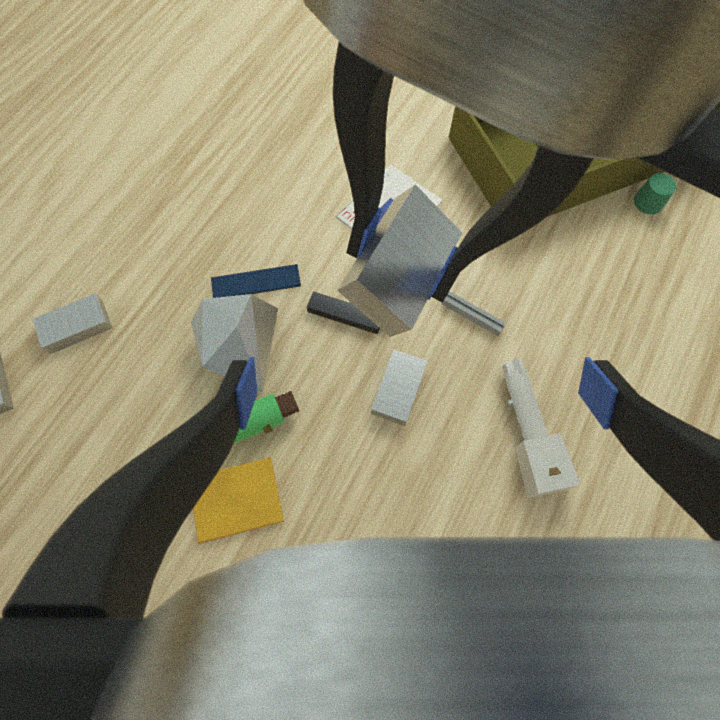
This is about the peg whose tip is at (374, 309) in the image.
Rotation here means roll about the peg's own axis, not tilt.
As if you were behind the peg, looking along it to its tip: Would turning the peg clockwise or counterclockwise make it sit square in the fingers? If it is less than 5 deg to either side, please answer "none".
clockwise

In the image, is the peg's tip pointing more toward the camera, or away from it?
toward

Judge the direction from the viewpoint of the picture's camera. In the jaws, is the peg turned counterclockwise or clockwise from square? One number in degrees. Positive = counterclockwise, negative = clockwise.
-26

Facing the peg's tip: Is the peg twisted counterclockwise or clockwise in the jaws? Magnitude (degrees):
26 deg clockwise

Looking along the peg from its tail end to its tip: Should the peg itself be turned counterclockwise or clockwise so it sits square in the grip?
clockwise
